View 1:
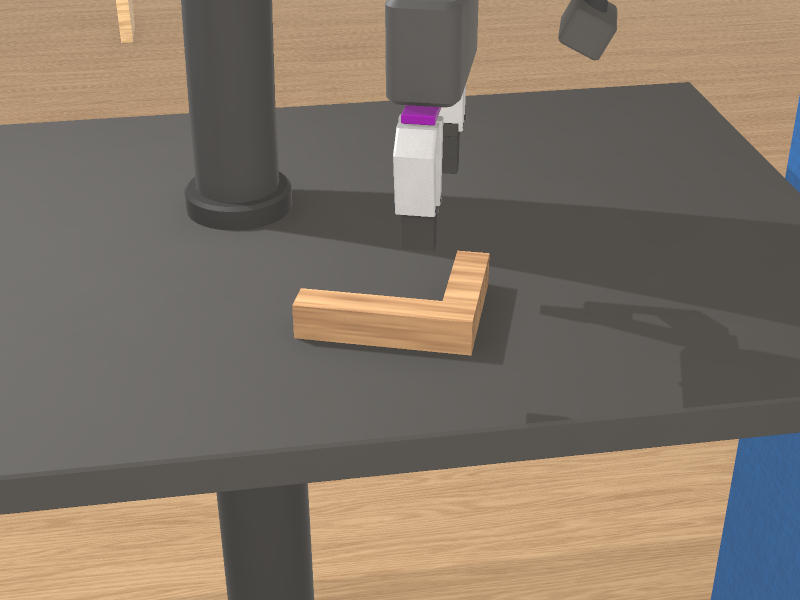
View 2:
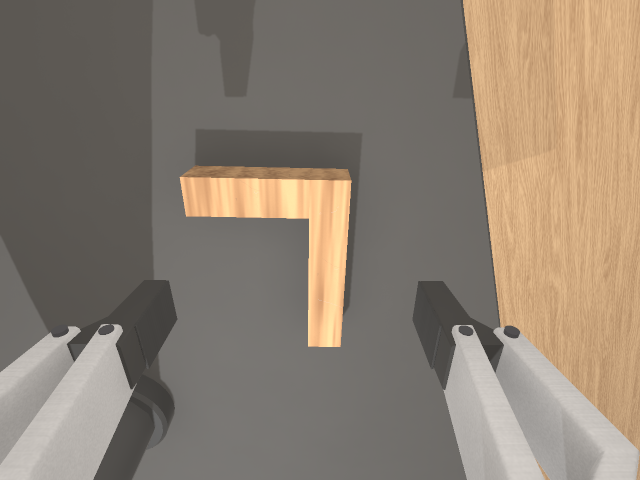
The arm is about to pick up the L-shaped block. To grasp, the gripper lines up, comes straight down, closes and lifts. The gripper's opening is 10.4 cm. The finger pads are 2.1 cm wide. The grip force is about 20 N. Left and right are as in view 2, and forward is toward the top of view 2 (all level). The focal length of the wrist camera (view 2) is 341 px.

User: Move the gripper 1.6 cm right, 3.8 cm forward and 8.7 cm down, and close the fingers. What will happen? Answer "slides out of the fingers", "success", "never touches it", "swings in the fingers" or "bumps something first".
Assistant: bumps something first

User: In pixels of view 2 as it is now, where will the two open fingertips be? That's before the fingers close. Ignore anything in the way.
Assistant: [242, 163] and [412, 164]

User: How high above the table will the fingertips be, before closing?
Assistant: 1.1 cm
